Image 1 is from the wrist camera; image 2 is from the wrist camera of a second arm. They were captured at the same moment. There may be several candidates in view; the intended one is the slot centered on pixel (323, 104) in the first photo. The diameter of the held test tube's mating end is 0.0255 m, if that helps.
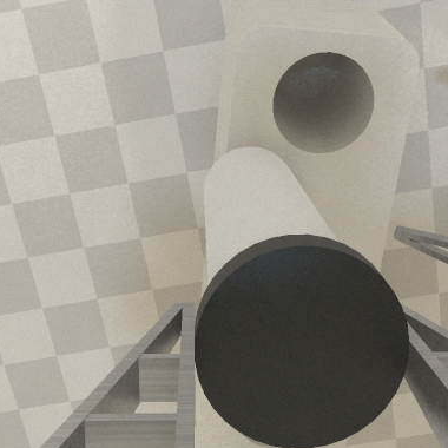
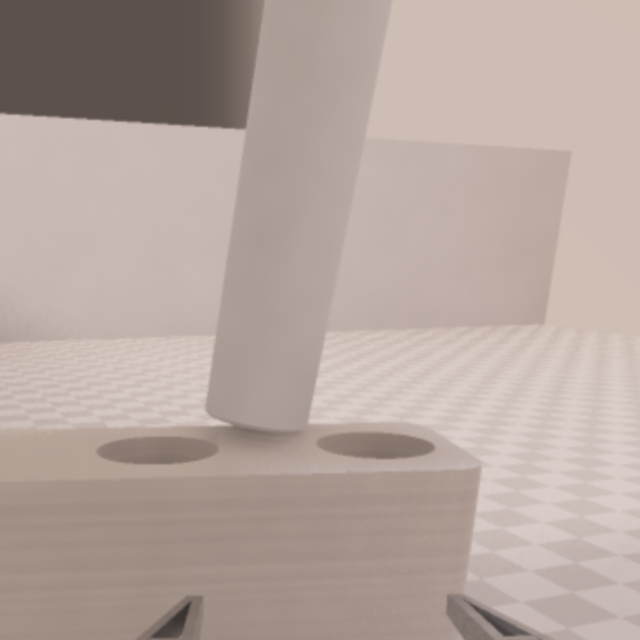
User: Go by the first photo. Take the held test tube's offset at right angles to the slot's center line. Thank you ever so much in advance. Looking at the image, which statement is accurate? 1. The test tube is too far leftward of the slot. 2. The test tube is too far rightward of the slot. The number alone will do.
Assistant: 1

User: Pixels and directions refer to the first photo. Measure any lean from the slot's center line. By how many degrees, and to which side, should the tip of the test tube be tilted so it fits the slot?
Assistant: 3° to the right

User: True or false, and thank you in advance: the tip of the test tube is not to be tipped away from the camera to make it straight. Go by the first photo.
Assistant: True

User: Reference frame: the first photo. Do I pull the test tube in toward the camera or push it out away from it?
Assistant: Pull it in toward the camera, 16 mm.

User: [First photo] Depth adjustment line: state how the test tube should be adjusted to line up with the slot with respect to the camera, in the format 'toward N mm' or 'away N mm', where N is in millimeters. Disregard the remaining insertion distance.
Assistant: toward 16 mm

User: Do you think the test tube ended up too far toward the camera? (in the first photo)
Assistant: No
